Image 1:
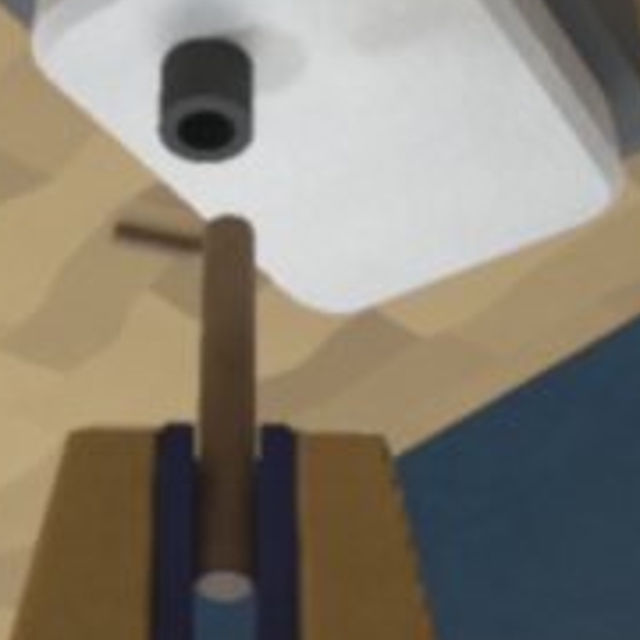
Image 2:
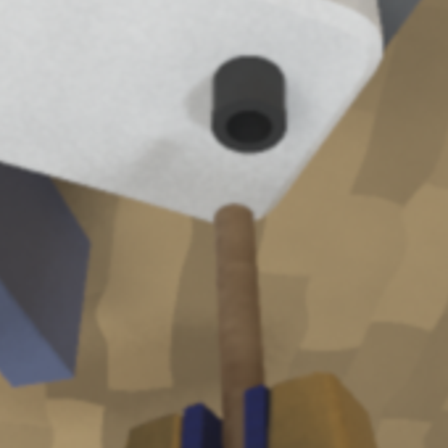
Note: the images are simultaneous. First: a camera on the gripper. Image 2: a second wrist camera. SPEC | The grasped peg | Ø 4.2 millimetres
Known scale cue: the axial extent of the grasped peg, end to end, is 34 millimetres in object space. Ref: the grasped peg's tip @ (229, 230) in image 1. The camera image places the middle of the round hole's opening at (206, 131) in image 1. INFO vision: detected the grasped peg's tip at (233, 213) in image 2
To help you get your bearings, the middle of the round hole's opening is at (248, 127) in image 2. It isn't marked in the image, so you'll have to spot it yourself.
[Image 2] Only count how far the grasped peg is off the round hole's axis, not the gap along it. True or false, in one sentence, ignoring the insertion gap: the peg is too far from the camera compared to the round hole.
True, it is too far from the camera.
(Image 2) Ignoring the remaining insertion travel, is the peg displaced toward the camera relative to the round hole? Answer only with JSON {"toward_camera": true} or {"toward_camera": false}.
{"toward_camera": false}
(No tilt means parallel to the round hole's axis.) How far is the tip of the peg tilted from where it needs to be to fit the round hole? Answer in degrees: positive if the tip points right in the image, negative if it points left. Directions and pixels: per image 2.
-3°
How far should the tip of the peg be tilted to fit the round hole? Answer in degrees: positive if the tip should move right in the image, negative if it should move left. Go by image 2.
+3°
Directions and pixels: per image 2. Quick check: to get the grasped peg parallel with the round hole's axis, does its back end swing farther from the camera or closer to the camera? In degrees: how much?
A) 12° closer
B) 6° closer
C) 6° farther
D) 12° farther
B
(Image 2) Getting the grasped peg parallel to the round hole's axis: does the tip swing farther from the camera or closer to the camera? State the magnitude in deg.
Farther, 6°
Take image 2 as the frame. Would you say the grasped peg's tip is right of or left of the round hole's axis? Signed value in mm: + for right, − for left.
-1.5
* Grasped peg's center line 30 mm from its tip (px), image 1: (225, 539)
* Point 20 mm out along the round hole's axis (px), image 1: (201, 316)
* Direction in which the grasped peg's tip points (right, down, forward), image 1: [0.03, -0.78, 0.62]
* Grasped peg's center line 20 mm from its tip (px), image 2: (242, 383)
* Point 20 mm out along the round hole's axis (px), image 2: (248, 266)
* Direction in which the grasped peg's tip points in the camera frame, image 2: [-0.03, -0.90, 0.44]
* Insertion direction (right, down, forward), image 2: [0.03, -0.85, 0.52]
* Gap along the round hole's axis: 11.6 mm
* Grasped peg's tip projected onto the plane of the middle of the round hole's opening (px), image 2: (235, 136)
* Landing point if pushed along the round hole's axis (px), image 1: (229, 127)
